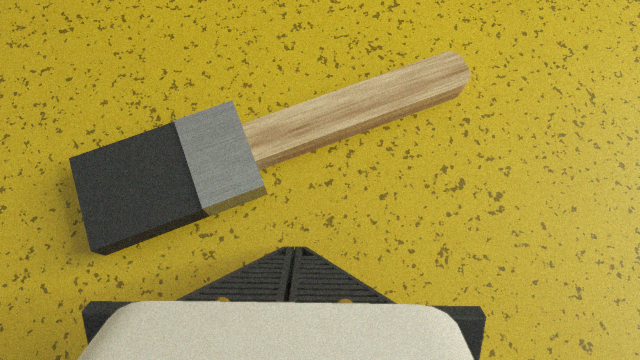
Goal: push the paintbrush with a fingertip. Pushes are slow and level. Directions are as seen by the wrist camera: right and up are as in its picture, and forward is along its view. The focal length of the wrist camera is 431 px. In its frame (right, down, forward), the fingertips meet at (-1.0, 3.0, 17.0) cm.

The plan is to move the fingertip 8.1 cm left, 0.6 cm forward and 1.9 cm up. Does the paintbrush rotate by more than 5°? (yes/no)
yes

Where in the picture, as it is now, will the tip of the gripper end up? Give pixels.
(98, 207)

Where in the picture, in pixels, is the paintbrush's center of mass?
(251, 147)
